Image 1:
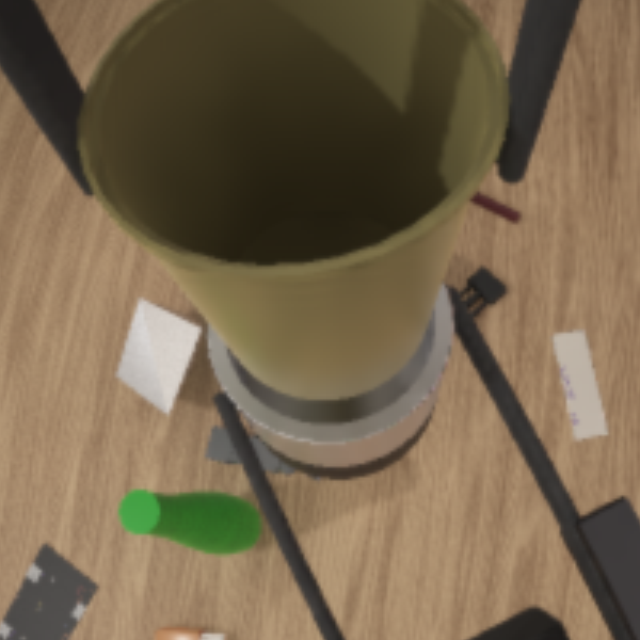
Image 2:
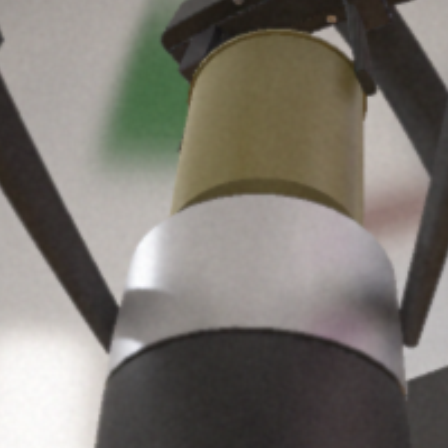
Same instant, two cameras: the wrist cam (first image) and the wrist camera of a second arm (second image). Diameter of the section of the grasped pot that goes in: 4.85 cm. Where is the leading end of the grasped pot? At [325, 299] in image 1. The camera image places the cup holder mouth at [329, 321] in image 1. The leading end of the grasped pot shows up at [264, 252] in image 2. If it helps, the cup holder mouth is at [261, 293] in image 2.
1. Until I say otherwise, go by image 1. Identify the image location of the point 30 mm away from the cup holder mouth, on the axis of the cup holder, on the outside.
[319, 267]
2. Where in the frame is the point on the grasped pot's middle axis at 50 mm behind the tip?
[304, 180]
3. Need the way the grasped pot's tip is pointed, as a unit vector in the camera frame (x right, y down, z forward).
[-0.01, 0.21, 0.98]
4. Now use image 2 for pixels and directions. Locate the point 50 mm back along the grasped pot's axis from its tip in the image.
[273, 141]
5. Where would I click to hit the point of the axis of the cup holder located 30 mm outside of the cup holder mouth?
[267, 209]
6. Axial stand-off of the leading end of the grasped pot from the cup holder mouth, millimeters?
13.4 mm
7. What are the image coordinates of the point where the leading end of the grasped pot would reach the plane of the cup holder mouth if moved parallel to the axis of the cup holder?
[261, 293]
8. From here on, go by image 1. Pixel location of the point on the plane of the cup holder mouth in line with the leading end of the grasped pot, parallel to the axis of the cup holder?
[329, 321]
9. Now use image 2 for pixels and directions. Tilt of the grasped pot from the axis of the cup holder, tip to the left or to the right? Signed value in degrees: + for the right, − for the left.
0
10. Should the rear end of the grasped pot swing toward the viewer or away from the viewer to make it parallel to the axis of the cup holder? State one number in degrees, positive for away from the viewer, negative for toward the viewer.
0
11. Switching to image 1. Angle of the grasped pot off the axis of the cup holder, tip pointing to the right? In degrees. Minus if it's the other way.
0
